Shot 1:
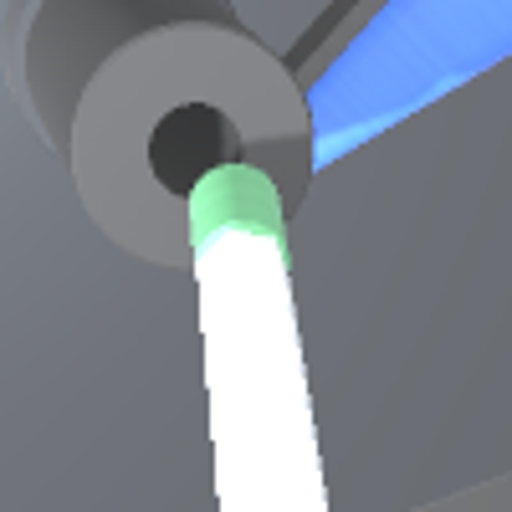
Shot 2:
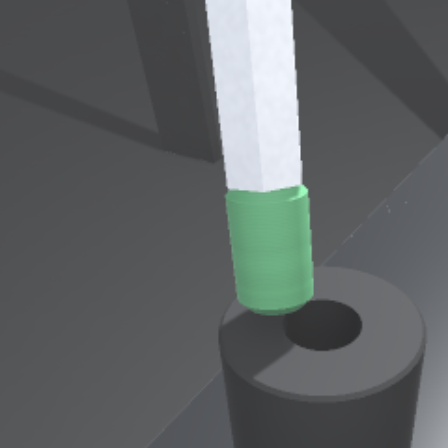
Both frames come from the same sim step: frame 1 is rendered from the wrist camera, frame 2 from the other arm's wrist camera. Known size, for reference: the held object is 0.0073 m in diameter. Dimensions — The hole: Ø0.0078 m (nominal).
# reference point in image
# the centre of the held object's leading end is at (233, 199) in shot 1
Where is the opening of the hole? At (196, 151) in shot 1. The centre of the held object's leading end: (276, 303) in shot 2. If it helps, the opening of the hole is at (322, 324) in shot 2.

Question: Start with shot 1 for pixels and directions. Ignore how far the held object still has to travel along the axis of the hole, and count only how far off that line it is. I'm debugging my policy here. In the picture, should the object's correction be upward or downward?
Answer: Upward

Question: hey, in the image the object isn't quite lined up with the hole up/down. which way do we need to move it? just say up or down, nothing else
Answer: up

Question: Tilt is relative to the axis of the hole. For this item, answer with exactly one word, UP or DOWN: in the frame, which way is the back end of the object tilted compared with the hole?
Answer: DOWN

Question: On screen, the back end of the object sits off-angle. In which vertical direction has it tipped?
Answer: Down

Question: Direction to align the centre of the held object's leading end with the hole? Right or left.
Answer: left

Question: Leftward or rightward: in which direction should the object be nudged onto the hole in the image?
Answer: Leftward

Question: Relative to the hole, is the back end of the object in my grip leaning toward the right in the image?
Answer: No

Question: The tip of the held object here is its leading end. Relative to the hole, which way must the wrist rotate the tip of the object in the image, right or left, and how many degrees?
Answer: Left, 8 degrees
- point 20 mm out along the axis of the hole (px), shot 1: (246, 217)
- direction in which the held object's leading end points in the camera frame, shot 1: [-0.12, -0.66, 0.74]
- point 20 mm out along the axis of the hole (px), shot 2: (322, 123)
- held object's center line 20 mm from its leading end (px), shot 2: (256, 78)
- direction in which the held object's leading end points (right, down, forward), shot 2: [0.05, 0.87, 0.49]
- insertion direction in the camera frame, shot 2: [0.00, 0.72, 0.69]
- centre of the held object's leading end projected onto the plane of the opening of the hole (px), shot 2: (277, 319)
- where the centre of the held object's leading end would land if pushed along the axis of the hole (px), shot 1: (229, 193)
